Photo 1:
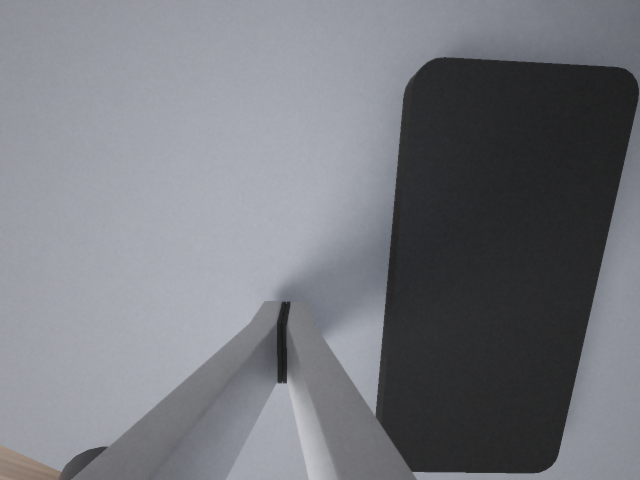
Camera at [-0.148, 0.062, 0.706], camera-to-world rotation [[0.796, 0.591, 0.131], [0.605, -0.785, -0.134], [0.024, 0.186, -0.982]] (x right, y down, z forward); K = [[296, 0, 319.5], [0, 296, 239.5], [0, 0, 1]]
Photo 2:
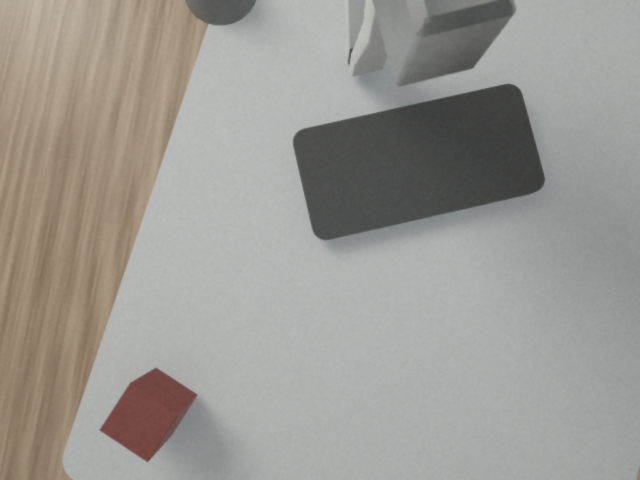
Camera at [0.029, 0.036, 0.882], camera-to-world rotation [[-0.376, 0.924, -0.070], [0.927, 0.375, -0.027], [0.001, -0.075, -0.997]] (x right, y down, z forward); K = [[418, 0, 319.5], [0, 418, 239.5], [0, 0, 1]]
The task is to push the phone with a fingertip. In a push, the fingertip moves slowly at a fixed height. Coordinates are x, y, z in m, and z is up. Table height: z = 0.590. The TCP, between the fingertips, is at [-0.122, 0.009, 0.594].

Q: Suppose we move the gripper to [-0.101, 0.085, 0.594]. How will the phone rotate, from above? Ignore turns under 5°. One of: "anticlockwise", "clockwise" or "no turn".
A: clockwise

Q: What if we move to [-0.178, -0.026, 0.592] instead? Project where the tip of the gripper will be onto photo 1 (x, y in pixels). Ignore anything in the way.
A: [122, 315]
